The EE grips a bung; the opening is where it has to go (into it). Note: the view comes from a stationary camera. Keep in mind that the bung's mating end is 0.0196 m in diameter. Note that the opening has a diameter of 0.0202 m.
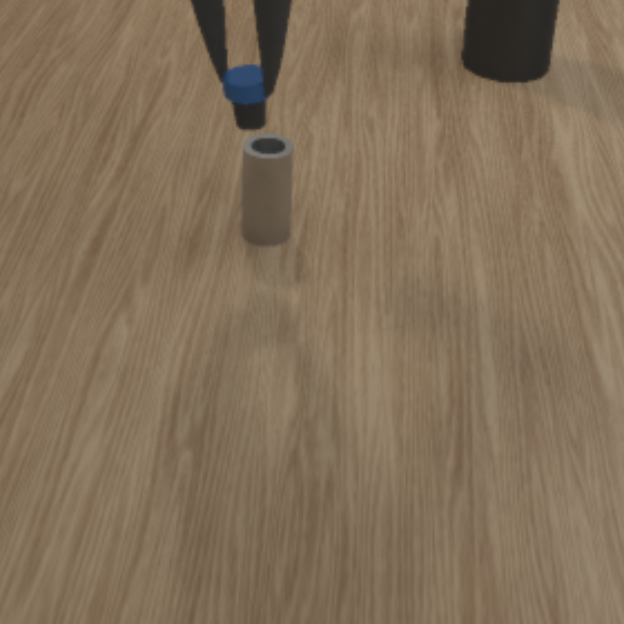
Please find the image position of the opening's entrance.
[268, 145]
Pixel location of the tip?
[251, 123]
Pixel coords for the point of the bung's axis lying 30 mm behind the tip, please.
[247, 75]
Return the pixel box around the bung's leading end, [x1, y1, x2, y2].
[236, 116, 265, 130]
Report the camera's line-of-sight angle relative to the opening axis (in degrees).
61.4 degrees
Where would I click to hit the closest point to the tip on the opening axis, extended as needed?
[269, 115]
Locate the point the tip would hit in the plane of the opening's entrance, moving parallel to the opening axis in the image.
[250, 154]
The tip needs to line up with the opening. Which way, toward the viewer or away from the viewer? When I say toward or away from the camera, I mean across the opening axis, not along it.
away
